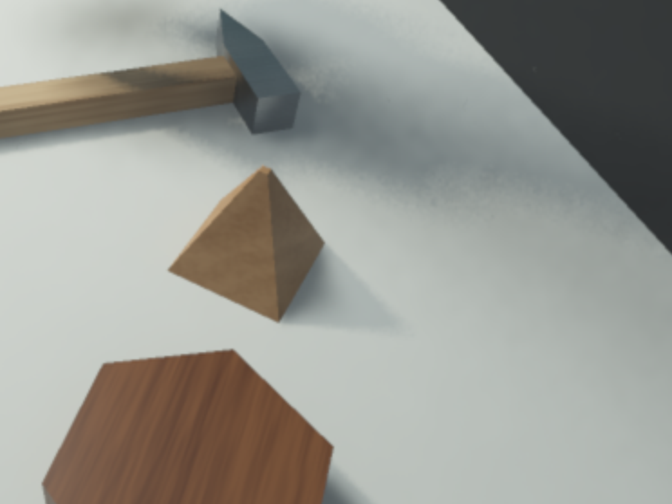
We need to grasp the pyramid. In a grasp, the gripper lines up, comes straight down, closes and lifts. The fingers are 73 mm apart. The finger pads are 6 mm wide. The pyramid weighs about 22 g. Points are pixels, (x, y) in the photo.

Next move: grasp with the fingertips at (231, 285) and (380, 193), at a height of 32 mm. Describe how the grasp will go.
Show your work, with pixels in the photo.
Way in: clear.
Between the pads: nothing. They close 11 mm to the side of it.
Answer: The fingers miss it, and close on air.
